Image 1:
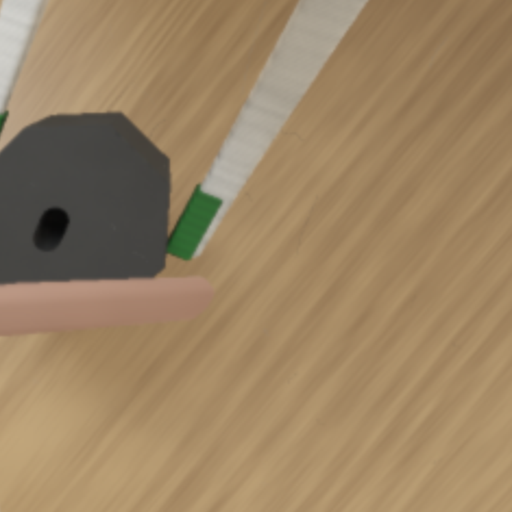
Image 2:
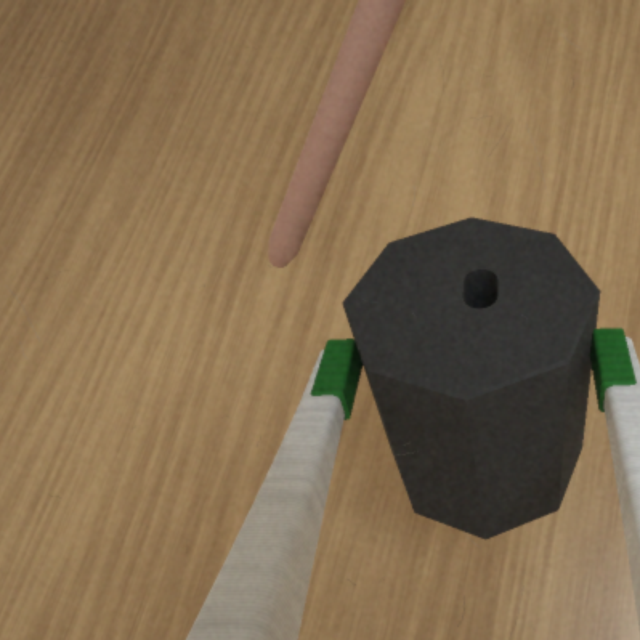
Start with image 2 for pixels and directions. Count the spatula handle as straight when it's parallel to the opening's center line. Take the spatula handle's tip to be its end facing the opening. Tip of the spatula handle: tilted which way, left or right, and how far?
34° to the left
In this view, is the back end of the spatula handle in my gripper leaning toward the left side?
No
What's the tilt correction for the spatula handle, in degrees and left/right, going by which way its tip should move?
34° right
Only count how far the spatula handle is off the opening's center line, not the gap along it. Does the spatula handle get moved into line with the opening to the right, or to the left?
right
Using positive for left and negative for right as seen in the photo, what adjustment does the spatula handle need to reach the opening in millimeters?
-32.6 mm
